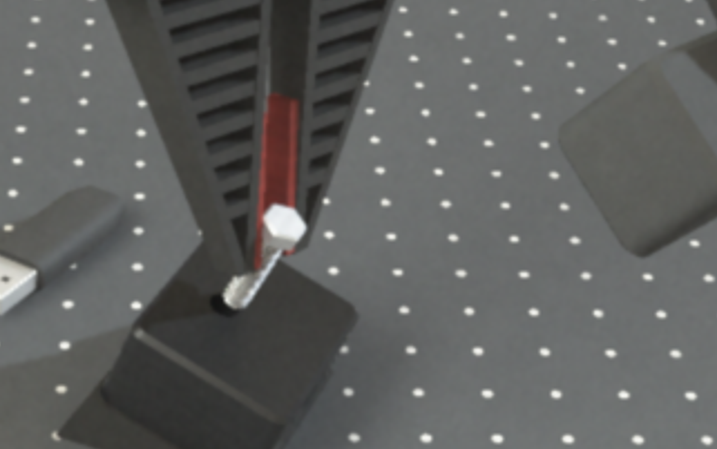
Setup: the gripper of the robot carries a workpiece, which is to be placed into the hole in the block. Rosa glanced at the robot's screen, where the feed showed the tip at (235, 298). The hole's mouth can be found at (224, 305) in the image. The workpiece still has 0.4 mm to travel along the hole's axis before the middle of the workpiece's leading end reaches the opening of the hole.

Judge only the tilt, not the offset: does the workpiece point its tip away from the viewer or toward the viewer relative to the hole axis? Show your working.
If it were straight, the workpiece would be seen about 50° from end-on
It's seen about 45° from end-on
Its rear end leans 50 - 45 = 5° toward the viewer, so its tip points away from the viewer
Answer: away
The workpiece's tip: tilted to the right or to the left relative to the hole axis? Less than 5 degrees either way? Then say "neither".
neither
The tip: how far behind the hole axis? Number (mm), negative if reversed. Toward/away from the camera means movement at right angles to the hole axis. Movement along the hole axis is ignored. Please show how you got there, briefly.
Tip at (235, 298), hole at (224, 305)
Gap along the axis ≈ 0.4 mm
Pushed straight in, it lands at (234, 299)
Its miss has a component of 9.5 px away from the viewer
Scale that way ≈ 3.41 px/mm
Offset = 9.5 / 3.41 = 2.8 mm
Answer: +2.8
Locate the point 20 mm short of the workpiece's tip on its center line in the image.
(277, 233)
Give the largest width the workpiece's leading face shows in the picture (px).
25 px
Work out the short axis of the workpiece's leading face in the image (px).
18 px
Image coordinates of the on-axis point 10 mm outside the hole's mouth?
(243, 268)
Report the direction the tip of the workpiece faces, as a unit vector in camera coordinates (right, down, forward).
[-0.44, 0.68, 0.58]
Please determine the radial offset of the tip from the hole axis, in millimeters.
3.1 mm
